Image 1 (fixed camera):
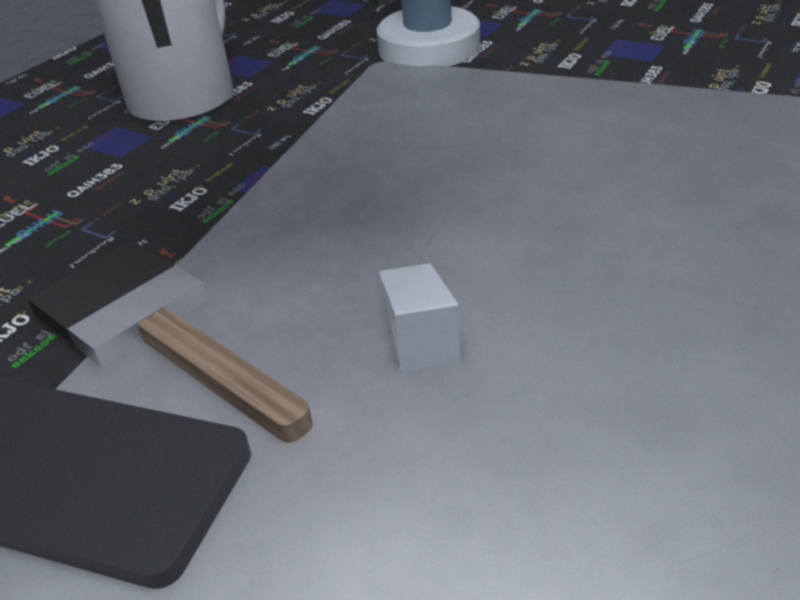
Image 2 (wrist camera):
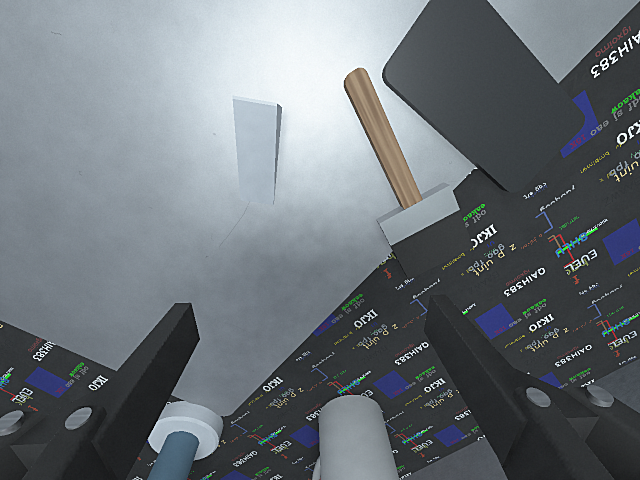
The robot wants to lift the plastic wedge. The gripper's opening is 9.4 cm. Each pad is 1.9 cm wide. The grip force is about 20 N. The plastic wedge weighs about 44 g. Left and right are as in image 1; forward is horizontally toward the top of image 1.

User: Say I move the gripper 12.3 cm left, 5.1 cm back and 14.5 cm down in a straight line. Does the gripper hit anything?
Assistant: Yes
